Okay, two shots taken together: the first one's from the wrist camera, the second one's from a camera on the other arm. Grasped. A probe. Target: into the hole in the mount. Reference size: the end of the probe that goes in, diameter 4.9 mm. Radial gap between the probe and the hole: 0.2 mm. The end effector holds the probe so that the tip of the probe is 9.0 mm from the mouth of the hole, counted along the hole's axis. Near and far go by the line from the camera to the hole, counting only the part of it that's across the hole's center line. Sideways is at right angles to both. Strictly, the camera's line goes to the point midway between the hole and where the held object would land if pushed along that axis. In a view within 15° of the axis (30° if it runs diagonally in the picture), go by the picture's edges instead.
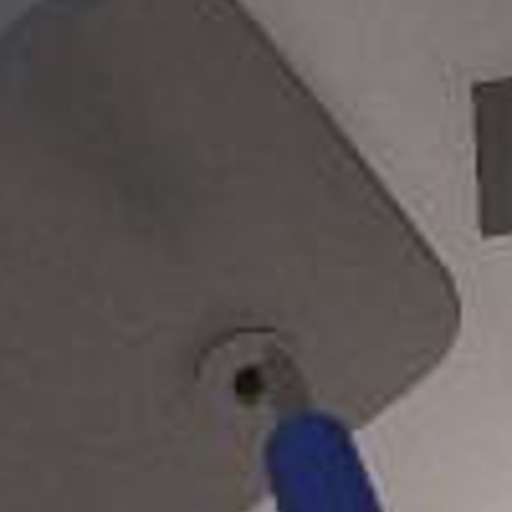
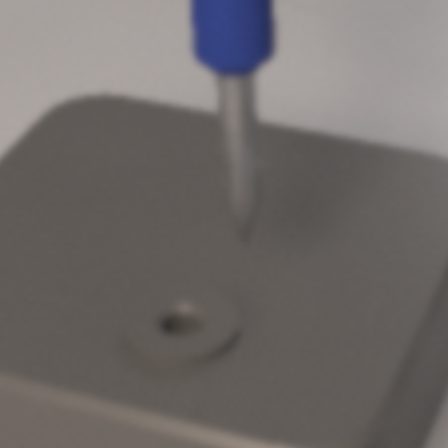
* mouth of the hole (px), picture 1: (252, 384)
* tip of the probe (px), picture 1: (269, 344)
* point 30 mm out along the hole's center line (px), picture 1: (298, 493)
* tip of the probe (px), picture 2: (244, 245)
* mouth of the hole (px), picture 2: (180, 319)
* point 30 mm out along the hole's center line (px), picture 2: (170, 134)
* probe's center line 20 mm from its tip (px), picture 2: (237, 116)
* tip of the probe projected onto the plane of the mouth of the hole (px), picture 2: (245, 296)
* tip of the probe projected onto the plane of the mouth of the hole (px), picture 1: (256, 317)
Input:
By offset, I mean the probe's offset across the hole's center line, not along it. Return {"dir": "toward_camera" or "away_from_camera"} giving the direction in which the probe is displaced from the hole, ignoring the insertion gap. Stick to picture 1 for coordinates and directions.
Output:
{"dir": "toward_camera"}
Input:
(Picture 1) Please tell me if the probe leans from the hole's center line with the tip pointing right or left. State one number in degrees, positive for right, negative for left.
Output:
3
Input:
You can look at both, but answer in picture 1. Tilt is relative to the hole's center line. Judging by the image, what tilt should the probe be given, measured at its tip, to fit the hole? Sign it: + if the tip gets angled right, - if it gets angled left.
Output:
-3°
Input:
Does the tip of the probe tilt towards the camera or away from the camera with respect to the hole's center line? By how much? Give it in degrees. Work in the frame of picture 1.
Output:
1° away
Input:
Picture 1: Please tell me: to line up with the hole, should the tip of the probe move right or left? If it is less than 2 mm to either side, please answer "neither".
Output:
left
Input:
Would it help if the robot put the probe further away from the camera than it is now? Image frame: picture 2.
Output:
No
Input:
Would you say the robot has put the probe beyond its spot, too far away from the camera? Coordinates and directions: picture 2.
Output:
Yes
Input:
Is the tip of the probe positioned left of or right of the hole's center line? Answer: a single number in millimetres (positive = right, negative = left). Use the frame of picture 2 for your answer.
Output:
9
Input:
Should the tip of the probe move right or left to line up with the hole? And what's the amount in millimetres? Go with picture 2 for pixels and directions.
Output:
9 mm left
